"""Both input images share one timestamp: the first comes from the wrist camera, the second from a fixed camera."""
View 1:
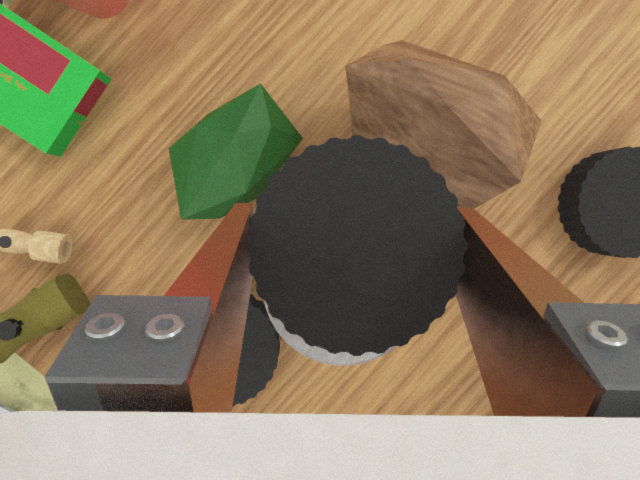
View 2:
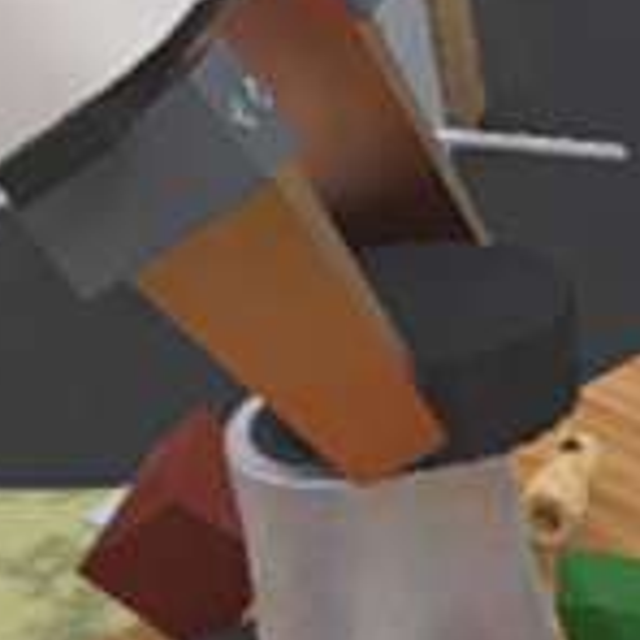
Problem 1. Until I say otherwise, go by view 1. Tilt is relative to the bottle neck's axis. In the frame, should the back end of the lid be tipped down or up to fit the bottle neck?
down
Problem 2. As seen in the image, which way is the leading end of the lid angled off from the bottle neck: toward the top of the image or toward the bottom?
bottom
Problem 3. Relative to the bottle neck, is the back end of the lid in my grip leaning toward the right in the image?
No
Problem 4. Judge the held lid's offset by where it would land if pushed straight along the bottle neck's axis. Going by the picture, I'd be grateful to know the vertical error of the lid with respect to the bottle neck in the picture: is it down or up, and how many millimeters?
Up, 11.2 mm
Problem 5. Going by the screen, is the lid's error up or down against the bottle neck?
The error is up on the screen.
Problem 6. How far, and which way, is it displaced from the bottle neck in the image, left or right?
1.5 mm right
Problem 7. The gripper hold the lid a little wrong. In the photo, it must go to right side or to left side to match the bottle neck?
Left side
